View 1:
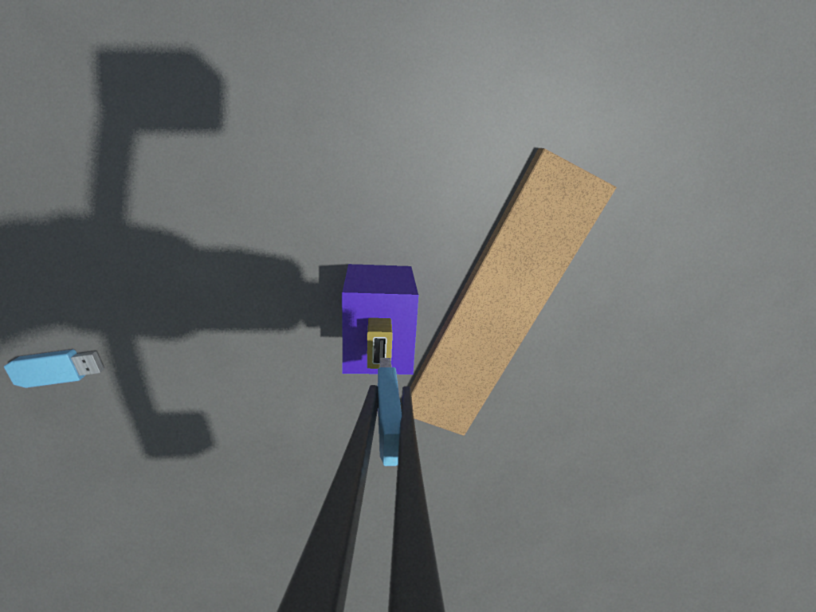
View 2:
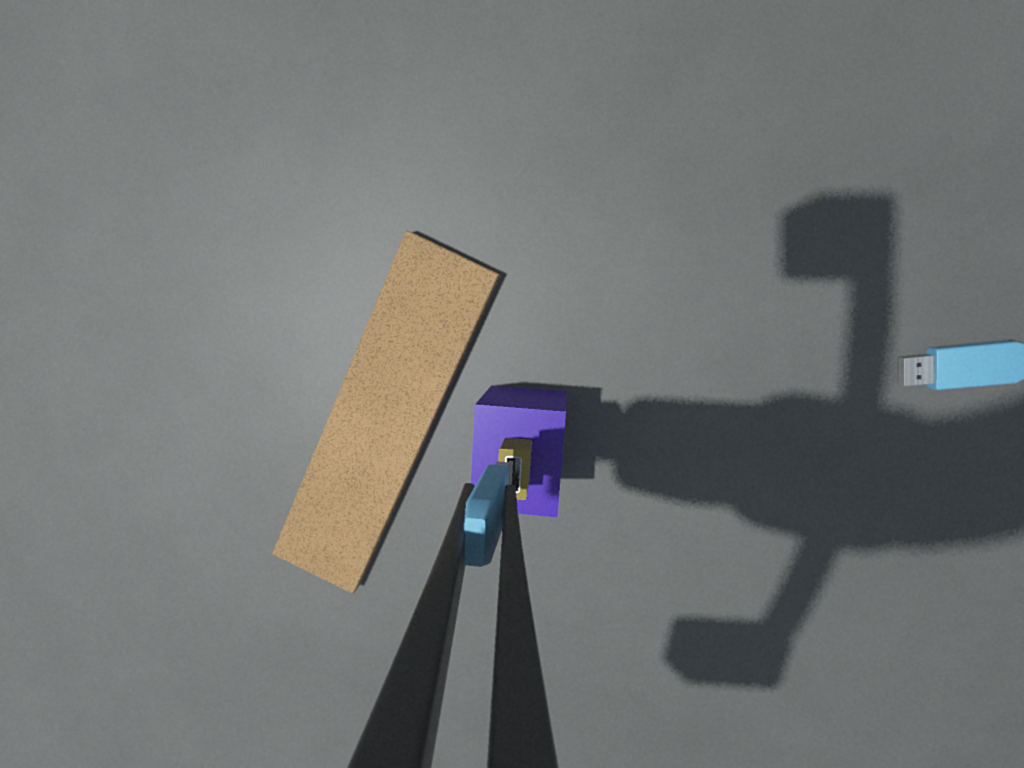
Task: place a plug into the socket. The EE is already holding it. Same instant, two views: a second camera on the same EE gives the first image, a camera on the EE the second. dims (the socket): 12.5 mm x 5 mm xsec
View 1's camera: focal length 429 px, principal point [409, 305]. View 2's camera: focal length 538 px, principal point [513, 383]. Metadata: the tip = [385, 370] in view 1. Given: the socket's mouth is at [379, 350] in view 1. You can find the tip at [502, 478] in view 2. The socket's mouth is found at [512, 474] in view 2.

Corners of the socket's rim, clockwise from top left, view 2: [506, 457], [520, 458], [518, 491], [504, 490]
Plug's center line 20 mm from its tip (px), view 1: [387, 397]
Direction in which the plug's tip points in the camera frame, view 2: [0.12, -0.15, 0.98]
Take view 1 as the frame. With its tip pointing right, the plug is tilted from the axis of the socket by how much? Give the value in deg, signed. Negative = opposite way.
-2
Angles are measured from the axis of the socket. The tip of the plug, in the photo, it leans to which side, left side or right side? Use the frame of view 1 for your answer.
left
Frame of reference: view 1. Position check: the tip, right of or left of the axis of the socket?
Right
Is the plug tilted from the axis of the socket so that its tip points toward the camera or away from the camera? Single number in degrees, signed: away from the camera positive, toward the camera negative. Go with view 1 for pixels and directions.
0
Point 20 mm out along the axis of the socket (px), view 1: [379, 374]
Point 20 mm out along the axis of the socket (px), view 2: [506, 494]
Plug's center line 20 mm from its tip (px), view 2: [492, 500]
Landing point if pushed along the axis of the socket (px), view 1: [384, 355]
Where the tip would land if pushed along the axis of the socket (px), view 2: [506, 467]
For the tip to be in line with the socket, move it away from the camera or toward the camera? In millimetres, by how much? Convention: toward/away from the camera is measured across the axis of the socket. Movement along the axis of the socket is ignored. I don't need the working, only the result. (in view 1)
3 mm toward
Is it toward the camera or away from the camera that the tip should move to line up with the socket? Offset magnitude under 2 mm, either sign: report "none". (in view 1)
Toward
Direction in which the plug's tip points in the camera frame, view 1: [-0.10, -0.38, 0.92]
